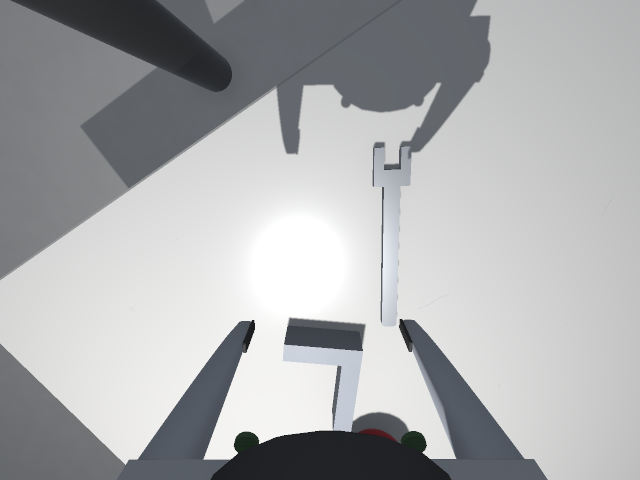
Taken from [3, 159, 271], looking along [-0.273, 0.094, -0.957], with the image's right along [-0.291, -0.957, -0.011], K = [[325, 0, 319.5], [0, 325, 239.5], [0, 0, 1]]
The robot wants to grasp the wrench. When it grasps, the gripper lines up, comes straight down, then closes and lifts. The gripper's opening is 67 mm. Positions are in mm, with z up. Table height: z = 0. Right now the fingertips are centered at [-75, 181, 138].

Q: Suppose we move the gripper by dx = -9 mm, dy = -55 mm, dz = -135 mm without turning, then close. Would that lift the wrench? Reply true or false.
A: true
